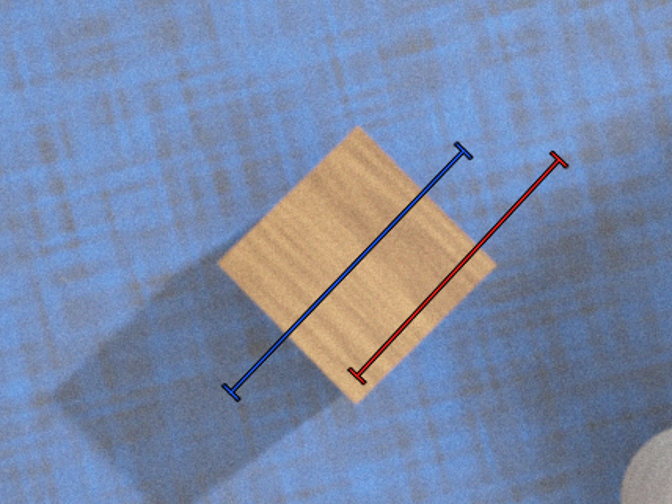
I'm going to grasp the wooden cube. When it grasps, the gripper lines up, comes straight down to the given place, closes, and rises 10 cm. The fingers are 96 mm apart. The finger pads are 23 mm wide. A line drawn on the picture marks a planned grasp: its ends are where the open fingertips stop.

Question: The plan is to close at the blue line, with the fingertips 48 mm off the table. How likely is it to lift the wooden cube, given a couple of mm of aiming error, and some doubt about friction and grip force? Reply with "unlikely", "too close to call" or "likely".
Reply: likely
